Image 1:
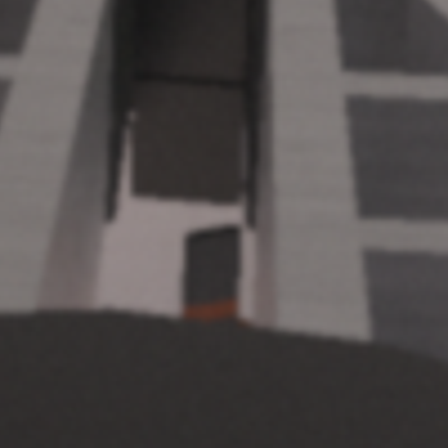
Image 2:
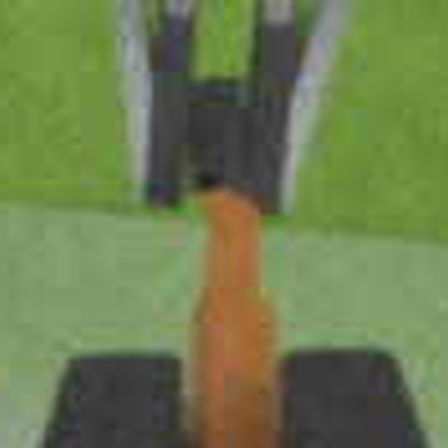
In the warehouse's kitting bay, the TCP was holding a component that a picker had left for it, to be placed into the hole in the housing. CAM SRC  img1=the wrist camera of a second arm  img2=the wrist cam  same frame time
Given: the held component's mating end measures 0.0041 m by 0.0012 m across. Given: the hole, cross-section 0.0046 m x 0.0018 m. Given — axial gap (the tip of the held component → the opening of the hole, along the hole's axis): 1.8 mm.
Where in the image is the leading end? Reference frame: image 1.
[213, 231]
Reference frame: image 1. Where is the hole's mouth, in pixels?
[189, 189]
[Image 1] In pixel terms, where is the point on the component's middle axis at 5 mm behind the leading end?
[210, 297]
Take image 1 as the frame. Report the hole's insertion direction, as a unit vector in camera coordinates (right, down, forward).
[0.03, -0.90, -0.44]
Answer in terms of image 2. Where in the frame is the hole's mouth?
[217, 181]
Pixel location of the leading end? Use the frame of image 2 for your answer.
[233, 174]
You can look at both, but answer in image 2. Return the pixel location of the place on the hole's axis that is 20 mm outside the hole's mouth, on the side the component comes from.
[218, 276]
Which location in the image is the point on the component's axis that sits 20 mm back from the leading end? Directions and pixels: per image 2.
[233, 270]
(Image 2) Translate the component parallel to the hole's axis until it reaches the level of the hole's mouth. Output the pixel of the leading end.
[233, 166]
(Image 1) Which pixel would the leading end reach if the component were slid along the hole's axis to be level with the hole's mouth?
[214, 206]
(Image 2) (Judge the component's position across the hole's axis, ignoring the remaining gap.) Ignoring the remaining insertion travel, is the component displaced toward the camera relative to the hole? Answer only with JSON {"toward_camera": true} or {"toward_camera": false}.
{"toward_camera": true}
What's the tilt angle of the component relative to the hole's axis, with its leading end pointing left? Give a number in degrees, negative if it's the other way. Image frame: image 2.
-0.8
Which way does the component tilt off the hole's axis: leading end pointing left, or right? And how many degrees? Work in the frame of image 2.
0.8° right
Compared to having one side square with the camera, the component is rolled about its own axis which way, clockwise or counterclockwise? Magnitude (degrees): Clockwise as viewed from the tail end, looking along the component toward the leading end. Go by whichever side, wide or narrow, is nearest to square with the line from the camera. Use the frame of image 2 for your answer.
Unclear from this view: somewhere between 45.0° clockwise and 10.0° clockwise. A closer look or another angle would help.
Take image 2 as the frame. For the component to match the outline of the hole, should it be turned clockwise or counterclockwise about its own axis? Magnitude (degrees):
Unclear from this view: probably between 2.0° counterclockwise and 36.0° counterclockwise. I'd look again from closer, or from another side.
